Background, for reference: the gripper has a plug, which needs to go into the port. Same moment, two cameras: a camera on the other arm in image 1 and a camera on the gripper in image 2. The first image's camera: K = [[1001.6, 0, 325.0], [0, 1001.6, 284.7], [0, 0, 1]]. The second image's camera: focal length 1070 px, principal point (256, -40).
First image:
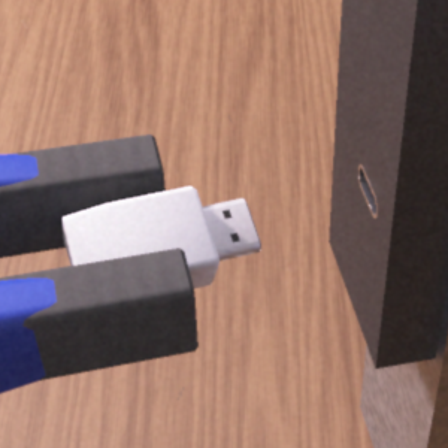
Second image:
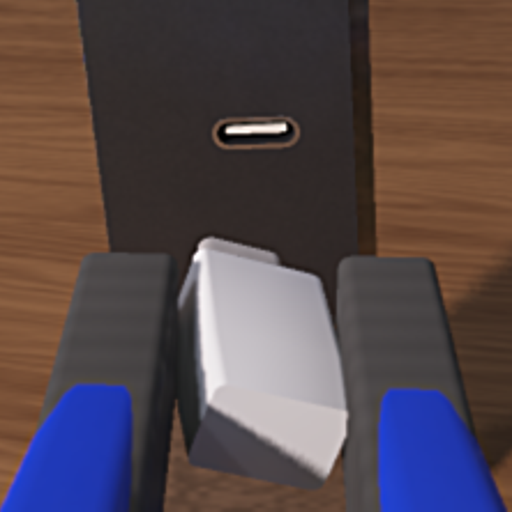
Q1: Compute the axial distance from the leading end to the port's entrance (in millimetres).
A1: 16.1 mm
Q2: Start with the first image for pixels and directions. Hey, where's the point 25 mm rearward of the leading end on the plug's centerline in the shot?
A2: (73, 264)
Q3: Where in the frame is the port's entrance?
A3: (367, 191)
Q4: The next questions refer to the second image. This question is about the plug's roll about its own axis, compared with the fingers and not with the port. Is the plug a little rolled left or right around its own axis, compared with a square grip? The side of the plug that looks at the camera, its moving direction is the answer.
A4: Right
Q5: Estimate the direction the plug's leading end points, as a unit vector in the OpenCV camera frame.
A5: [-0.11, -0.29, 0.95]
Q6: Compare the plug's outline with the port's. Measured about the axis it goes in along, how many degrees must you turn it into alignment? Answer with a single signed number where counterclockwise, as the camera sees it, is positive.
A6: +23 degrees
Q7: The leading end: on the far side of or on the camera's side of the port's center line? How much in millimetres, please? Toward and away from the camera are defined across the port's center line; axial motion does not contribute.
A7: Far side, 4.6 mm
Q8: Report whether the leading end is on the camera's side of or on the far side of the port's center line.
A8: Far side
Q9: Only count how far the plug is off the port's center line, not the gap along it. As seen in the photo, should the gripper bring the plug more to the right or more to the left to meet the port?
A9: It should bring it more to the right.
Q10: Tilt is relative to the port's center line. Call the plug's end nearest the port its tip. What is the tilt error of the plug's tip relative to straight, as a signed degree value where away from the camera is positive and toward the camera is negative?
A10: +3°
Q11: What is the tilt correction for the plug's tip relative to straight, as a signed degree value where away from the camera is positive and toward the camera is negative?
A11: -3°
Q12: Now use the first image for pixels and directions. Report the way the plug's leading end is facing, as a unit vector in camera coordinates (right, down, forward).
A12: [0.92, -0.23, 0.32]
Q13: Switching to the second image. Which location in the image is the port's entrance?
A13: (255, 132)
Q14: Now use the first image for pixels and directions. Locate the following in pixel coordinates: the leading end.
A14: (252, 224)
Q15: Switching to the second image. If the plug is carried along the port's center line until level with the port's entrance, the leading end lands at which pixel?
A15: (247, 168)
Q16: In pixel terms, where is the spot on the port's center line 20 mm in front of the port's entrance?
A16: (246, 238)
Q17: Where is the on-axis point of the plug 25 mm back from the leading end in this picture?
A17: (270, 438)
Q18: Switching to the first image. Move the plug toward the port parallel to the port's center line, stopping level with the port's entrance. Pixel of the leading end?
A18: (363, 209)
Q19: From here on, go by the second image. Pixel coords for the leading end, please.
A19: (238, 254)
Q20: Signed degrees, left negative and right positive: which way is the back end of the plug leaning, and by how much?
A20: +8°
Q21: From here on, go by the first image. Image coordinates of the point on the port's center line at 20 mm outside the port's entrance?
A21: (225, 210)
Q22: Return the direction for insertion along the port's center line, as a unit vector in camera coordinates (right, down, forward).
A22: [0.97, -0.15, 0.20]
